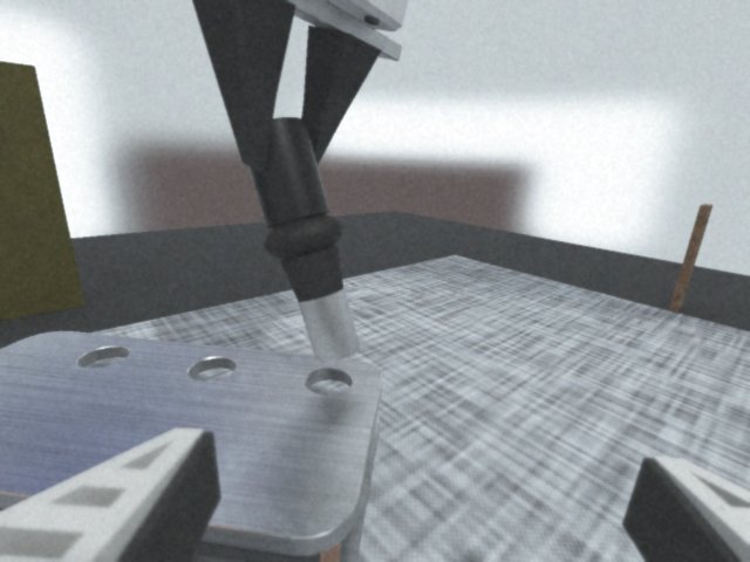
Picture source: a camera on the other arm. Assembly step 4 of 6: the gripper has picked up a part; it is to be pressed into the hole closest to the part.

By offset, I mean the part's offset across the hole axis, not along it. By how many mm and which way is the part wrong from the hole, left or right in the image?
3.5 mm right

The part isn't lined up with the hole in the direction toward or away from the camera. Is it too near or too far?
Too near

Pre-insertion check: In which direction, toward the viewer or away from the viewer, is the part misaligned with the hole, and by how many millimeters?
Toward the viewer, 2.3 mm

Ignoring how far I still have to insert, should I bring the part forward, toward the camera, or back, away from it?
I should bring it back.

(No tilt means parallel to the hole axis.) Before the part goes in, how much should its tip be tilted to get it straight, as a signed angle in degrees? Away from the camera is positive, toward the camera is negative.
+11.3°

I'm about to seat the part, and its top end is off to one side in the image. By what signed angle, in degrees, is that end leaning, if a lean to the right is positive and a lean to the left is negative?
-16.3°

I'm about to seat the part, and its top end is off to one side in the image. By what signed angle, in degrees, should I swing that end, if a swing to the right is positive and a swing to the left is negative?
16.3°

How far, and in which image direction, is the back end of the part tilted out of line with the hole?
16.3° to the left
